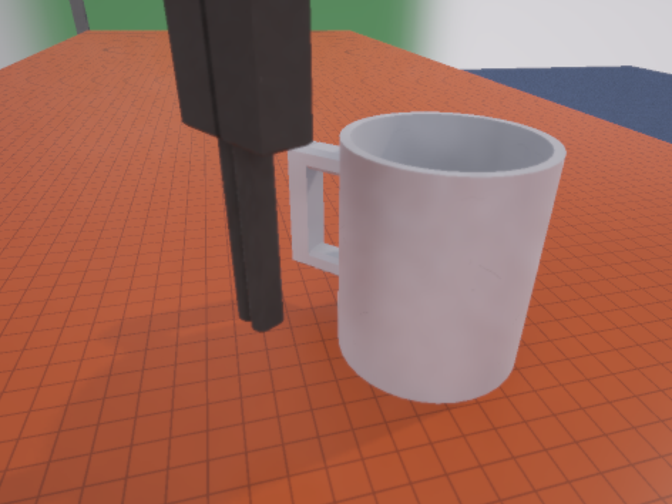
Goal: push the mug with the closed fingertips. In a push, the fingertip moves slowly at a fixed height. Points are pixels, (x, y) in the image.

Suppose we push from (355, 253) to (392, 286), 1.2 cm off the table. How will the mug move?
It slides along with almost no turn.
